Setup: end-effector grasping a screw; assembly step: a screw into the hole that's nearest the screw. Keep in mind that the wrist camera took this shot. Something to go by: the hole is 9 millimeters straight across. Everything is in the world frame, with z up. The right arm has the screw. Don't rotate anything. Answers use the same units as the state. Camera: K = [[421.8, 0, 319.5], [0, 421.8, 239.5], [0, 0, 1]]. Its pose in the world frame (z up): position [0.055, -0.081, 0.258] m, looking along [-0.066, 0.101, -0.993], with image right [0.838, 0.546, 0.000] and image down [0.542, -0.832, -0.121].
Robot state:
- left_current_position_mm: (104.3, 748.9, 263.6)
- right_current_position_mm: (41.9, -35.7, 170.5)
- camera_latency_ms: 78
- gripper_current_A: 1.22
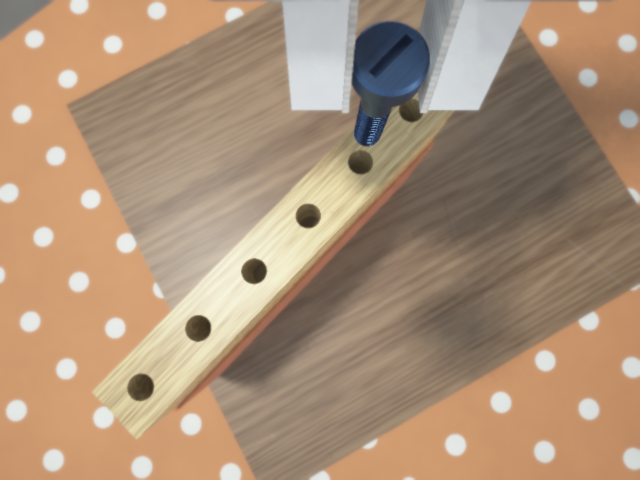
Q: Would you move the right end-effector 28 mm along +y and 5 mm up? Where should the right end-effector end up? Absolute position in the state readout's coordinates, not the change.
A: (41.9, -7.7, 175.5)
